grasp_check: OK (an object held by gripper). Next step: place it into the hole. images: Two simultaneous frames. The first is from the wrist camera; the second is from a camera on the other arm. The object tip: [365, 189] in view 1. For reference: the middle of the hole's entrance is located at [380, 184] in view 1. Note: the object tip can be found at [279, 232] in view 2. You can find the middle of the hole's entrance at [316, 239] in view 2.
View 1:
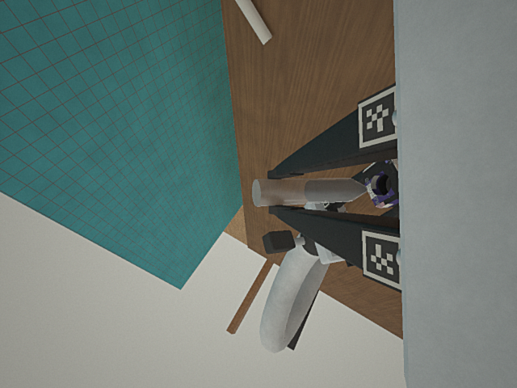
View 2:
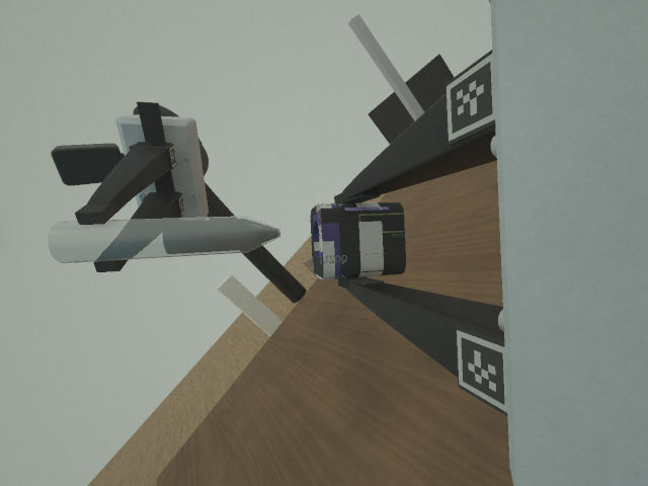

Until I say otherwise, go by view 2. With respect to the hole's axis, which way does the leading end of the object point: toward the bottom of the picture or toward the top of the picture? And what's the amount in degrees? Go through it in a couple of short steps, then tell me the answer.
Leading end at [279, 232]
50 mm back along its center line: [190, 236]
If it were straight, that would be at [191, 236]
The difference has a component of 0.7 px toward the bottom of the picture
At about 1.76 px/mm, that's 0.7 / 1.76 = 0.4 mm
Its back end leans asin(0.4 / 50) = 0° that way
Answer: 0°
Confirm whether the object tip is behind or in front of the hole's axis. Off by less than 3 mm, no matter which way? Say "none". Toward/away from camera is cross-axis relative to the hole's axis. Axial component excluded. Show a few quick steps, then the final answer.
View 2: leading end at [279, 232], hole at [316, 239]
View 1: leading end at [365, 189], hole at [380, 184]
Let g be the gap along the axis, d the offset away from view 2's camera, and s the offset downward in view 2
s ≈ -4.9 mm
In view 2 it looks 21.9 mm out along the axis: 0.99 g + 0.16 d = 21.9
In view 1 it looks 12.2 mm out along the axis: 0.63 g - 0.68 d + 0.38 s = 12.2
Solving: g = 22.1 mm, d = -0.2 mm
Answer: none
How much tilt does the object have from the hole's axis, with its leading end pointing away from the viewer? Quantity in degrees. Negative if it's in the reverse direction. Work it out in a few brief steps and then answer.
If it were straight, the object would be seen about 88° from end-on
It's seen about 85° from end-on
Its back end leans 88 - 85 = 3° toward the viewer, so its leading end points away from the viewer
Answer: +3
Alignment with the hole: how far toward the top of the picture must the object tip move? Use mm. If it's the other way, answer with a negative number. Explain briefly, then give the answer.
Leading end at [279, 232], hole at [316, 239]
Gap along the axis ≈ 22.2 mm
Pushed straight in, it lands at [316, 231]
Its miss has a component of 8.0 px toward the top of the picture
Scale that way ≈ 1.61 px/mm
Offset = 8.0 / 1.61 = 5.0 mm
Answer: -5.0
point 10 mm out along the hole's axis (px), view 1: [373, 184]
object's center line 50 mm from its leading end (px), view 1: [321, 190]
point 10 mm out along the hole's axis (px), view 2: [300, 240]
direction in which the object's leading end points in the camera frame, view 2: [0.97, -0.05, 0.23]
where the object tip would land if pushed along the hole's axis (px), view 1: [382, 189]
